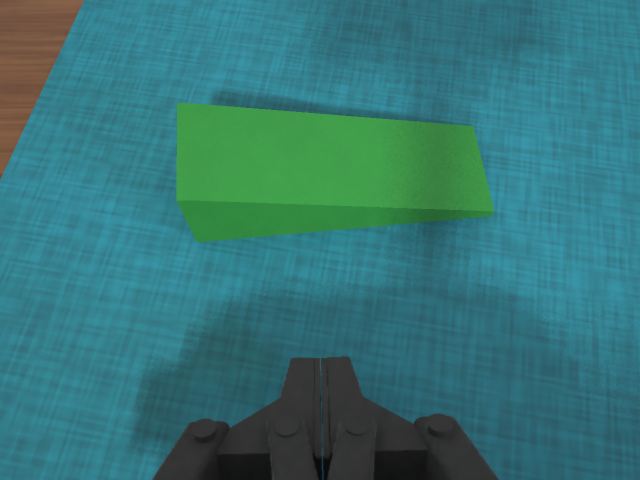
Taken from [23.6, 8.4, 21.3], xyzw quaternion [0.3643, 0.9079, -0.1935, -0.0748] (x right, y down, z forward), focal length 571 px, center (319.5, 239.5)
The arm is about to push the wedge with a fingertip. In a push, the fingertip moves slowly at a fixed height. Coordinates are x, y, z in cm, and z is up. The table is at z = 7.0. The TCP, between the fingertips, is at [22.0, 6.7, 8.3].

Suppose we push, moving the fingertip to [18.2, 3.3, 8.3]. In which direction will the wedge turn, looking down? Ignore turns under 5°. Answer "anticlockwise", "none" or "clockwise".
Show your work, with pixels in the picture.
The push goes from [320, 378] to [334, 181].
In the picture, it goes mostly up.
The center of mass is at [301, 172]. Projected to the push's height, it's at [301, 164].
The push's line passes right of the center of mass.
Pushing up, right of the center of mass, turns it counterclockwise.
Answer: anticlockwise
